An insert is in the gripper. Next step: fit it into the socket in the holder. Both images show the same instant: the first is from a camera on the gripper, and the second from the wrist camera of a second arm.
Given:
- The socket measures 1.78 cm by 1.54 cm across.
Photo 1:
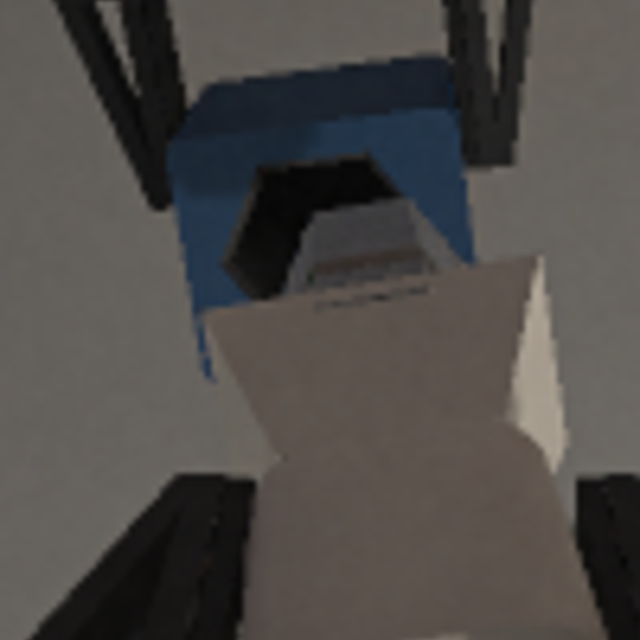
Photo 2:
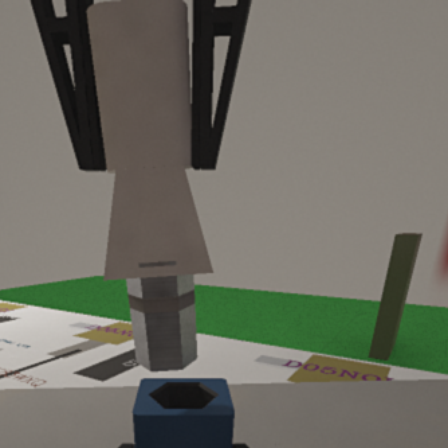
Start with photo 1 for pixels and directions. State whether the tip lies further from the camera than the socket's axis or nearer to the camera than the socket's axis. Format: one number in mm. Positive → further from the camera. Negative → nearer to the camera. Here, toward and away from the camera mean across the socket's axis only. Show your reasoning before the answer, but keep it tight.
Photo 1: tip at [374, 282], socket at [327, 249]
Photo 2: tip at [167, 361], socket at [183, 394]
Let g be the gap along the axis, d the offset away from photo 1's camera, and s the offset to the right in photo 1
s ≈ 4.4 mm
In photo 1 it looks 2.1 mm out along the axis: 0.3 g + 0.95 d - 0.04 s = 2.1
In photo 2 it looks 8.7 mm out along the axis: 0.9 g + 0.42 d + 0.11 s = 8.7
Solving: g = 9.4 mm, d = -0.6 mm
Answer: -0.6
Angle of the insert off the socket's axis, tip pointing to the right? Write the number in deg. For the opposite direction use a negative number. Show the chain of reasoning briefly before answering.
Tip at [374, 282]
50 mm back along its center line: [407, 547]
If it were straight, that would be at [355, 553]
The difference has a component of 51.6 px to the right
At about 17.41 px/mm, that's 51.6 / 17.41 = 3.0 mm
Its rear end leans asin(3.0 / 50) = 3° that way, so its tip points to the left
Answer: -3
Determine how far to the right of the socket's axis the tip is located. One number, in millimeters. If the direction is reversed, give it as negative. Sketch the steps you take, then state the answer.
Tip at [374, 282], socket at [327, 249]
Gap along the axis ≈ 9.4 mm
Pushed straight in, it lands at [376, 249]
Its miss has a component of 48.9 px to the right
Scale that way ≈ 11.19 px/mm
Offset = 48.9 / 11.19 = 4.4 mm
Answer: 4.4
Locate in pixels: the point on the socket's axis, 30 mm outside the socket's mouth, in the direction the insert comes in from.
[308, 369]
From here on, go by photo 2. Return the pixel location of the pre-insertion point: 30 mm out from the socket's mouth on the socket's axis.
[183, 281]
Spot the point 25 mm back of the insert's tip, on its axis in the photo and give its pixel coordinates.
[158, 261]
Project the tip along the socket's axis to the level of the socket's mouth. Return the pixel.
[167, 393]
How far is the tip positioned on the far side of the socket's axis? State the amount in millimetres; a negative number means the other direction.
0.7
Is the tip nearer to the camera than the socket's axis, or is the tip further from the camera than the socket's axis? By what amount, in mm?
0.7 mm further
